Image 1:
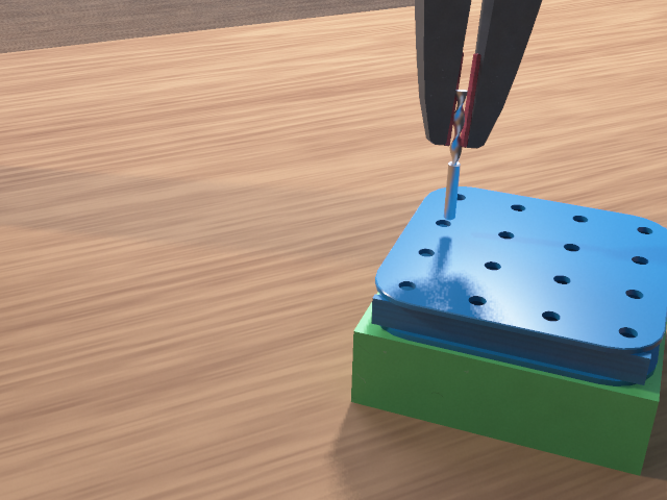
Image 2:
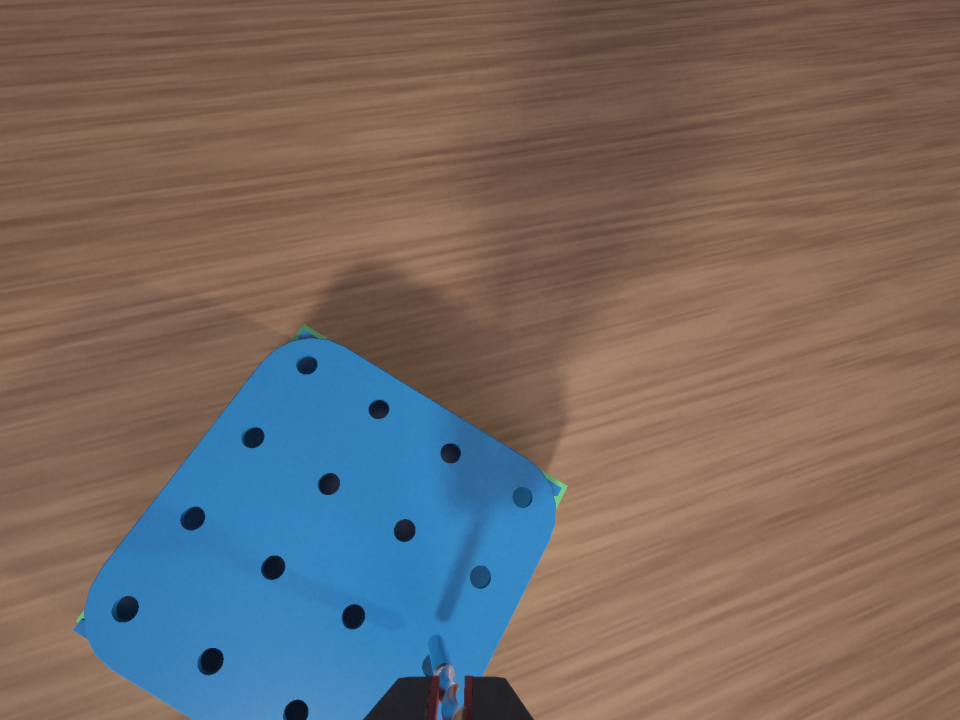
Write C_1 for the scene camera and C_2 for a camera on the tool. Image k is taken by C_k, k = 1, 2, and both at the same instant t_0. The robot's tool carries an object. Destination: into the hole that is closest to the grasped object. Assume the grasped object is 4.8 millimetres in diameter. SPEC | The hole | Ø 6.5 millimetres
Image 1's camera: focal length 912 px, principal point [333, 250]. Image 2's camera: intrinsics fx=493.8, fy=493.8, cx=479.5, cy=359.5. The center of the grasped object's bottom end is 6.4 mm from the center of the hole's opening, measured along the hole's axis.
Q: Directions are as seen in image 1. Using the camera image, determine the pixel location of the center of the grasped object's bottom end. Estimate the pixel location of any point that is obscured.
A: [449, 217]
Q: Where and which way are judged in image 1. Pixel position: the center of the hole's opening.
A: [443, 223]
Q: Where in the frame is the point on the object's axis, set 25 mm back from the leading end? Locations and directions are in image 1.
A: [454, 162]
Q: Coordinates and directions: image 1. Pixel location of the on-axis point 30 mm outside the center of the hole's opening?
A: [449, 158]
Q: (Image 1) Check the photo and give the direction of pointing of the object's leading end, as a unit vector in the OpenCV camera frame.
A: [-0.02, 0.87, 0.50]
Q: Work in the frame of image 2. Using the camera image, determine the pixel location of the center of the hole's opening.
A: [433, 665]
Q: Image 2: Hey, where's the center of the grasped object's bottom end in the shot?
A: [436, 643]
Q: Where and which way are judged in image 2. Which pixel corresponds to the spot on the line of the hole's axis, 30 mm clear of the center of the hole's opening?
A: [443, 710]
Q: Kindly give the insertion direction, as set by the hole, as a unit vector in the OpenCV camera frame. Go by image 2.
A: [-0.16, 0.26, 0.95]
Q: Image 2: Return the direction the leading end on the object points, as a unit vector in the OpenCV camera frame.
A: [-0.16, 0.26, 0.95]
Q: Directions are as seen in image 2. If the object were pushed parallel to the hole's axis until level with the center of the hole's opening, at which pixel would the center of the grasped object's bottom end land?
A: [434, 637]
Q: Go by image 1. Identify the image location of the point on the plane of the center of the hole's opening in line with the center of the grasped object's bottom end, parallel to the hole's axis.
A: [448, 231]
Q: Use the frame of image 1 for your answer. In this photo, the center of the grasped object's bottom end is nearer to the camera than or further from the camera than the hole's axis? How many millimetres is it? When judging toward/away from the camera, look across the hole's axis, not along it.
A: 7 mm nearer
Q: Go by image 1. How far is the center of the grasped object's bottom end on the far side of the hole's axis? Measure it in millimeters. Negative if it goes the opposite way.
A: -7
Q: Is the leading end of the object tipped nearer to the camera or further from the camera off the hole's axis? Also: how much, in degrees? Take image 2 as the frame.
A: 0 degrees
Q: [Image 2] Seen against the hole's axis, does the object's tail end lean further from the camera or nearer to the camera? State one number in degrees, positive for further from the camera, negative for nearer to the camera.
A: 0
